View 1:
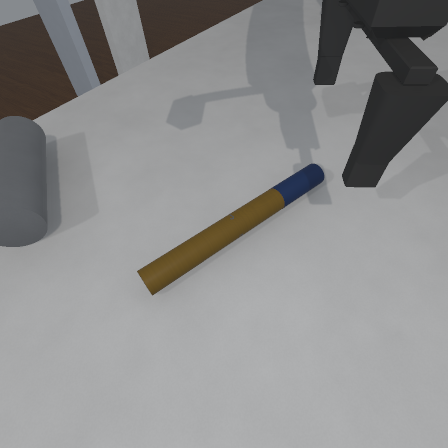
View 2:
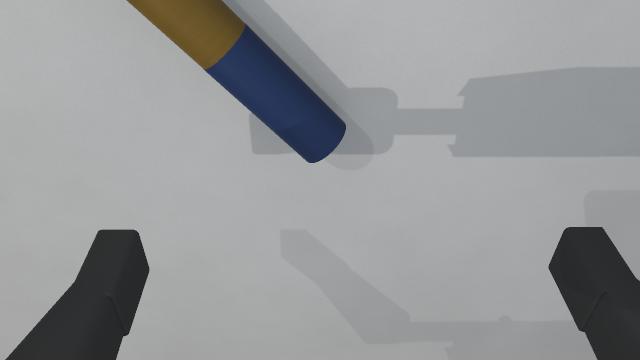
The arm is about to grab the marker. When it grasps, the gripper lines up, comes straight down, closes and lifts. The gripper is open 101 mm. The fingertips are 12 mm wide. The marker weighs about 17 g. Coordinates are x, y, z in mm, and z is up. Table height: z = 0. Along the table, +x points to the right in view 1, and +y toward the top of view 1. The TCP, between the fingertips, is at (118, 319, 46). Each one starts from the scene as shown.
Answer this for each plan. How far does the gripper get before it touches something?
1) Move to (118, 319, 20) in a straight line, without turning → All the way
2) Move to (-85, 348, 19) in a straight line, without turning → About 187 mm
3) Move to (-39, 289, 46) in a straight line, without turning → All the way
